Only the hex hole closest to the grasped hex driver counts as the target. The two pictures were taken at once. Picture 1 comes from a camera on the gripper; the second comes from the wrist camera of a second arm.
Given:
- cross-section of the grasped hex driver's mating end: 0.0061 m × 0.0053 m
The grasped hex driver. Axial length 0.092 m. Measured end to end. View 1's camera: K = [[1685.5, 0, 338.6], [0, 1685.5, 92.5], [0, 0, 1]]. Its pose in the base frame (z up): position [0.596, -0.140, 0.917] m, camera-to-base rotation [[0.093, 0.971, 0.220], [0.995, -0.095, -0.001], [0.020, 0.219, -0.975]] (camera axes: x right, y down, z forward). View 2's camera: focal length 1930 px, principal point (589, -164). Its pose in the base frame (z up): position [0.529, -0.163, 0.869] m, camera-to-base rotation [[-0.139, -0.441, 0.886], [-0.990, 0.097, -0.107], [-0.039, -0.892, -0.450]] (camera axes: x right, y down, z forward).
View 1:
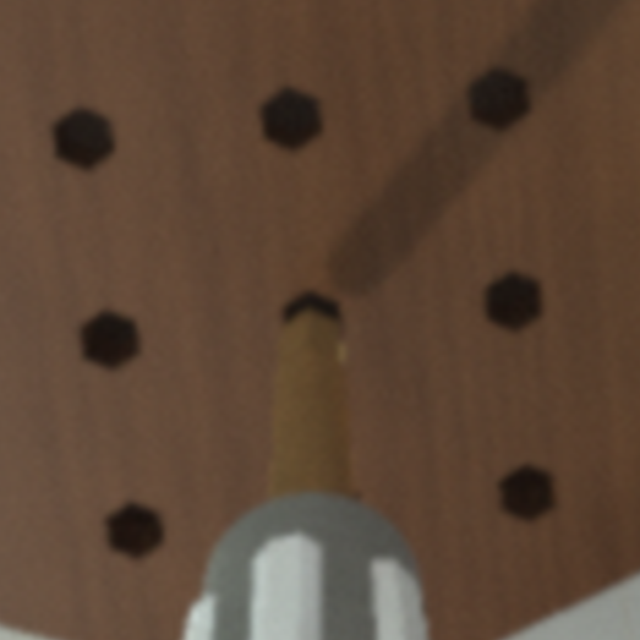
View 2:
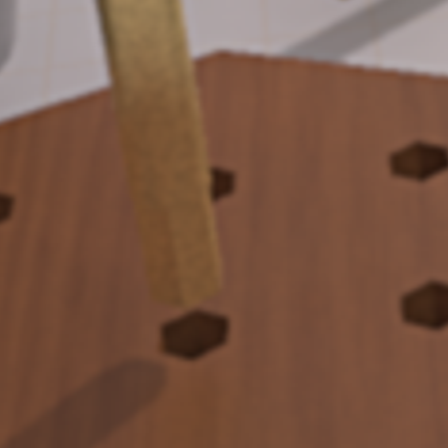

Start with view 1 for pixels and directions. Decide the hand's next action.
It's lined up and straight, so slide it straight in.
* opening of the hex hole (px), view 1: (311, 320)
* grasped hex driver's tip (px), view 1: (311, 339)
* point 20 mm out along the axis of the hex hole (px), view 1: (313, 405)
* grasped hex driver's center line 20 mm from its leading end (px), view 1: (311, 429)
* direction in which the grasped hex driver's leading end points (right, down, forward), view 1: [-0.02, -0.22, 0.98]
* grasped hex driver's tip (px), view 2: (186, 287)
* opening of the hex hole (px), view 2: (193, 334)
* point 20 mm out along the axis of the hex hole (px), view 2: (158, 129)
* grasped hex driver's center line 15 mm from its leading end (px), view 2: (160, 131)
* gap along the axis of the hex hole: 4.8 mm
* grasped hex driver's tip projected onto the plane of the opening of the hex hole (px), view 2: (194, 334)
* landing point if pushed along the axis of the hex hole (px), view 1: (311, 321)

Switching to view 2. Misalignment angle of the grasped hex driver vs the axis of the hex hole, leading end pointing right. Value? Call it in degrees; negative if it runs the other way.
0

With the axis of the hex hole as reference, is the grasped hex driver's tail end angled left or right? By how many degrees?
0°
